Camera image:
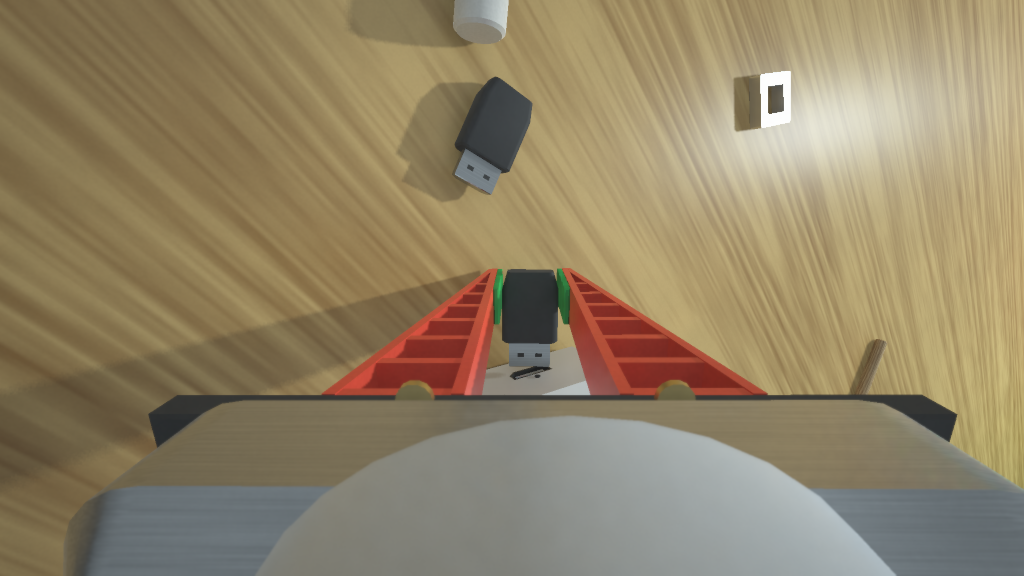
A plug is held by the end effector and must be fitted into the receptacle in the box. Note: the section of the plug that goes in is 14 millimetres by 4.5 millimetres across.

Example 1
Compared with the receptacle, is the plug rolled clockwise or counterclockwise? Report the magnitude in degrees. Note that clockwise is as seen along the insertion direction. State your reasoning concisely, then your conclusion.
Across its tip, its midline runs from [509, 364] to [549, 364]
Matched to the receptacle, that would run from [511, 367] to [546, 361]
So it's rolled about 30° clockwise
Answer: 30° clockwise
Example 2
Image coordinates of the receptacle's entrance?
[529, 371]
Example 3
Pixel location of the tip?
[529, 364]
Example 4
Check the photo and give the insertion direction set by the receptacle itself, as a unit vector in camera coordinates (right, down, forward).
[0.06, 0.97, 0.22]
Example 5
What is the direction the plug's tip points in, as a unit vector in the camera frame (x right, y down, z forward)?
[0.00, 0.98, 0.19]
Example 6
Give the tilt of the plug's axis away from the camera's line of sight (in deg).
69
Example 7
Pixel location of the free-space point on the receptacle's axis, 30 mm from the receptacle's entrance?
[524, 288]
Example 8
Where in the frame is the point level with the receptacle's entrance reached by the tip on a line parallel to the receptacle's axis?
[529, 371]
